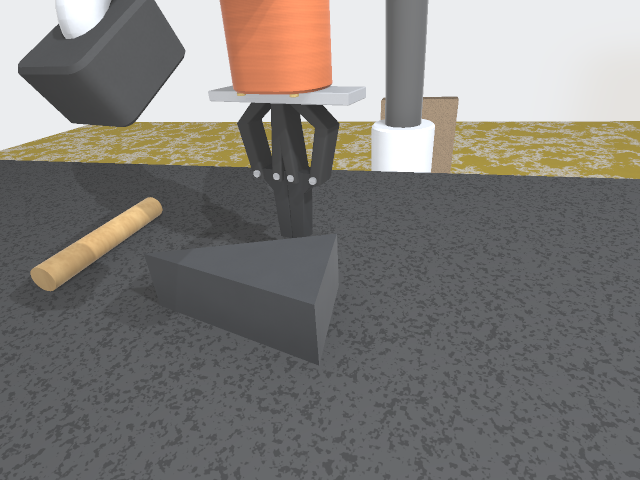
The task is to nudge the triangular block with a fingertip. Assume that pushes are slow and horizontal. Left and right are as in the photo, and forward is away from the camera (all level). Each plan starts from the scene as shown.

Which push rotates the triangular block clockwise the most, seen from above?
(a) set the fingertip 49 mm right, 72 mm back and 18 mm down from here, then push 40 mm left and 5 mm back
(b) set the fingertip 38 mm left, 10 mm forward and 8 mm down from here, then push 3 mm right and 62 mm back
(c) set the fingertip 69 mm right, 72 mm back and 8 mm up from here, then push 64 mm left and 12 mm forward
(a)

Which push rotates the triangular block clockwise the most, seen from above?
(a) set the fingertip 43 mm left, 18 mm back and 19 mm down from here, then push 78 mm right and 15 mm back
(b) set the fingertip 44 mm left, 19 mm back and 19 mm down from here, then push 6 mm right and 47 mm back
(a)

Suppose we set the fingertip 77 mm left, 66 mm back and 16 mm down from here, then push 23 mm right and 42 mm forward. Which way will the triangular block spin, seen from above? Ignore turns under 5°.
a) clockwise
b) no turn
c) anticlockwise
a

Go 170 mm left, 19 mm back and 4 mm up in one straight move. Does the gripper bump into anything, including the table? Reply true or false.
false

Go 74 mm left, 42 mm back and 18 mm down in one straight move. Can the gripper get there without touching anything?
No

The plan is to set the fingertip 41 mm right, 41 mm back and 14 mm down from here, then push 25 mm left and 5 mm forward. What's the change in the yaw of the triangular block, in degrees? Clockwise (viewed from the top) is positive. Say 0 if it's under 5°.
-15

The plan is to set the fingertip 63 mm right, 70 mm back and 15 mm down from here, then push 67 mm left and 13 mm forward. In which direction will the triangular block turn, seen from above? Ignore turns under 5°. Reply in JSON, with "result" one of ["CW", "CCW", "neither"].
{"result": "neither"}

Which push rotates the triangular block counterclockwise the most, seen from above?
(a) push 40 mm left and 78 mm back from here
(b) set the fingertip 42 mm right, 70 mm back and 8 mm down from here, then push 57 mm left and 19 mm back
(a)
